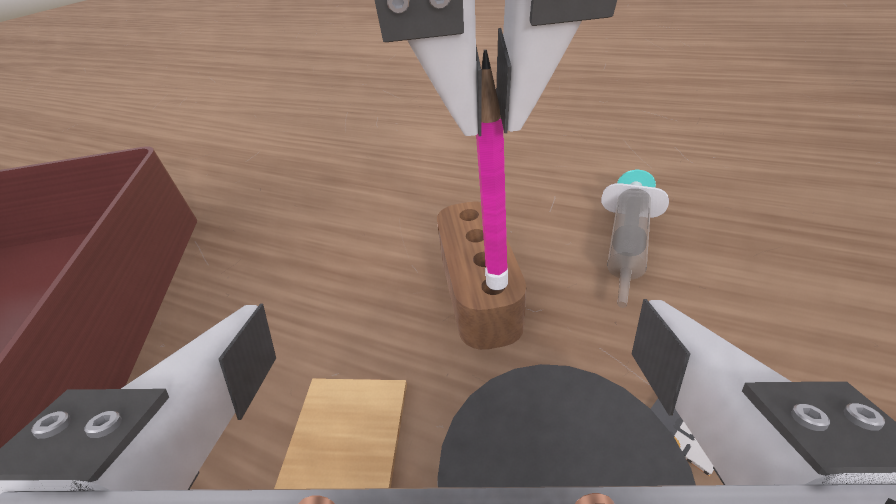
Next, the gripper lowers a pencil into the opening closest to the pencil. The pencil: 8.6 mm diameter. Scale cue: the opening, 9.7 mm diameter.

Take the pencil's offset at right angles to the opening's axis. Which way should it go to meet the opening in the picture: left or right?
Left
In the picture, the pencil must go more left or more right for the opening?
More left
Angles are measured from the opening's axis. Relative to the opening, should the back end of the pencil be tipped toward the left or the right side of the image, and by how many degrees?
Toward the right side, 2 degrees
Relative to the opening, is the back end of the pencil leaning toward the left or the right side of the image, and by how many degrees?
Toward the left side, 2 degrees
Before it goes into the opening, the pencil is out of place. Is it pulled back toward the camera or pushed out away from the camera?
Pulled back
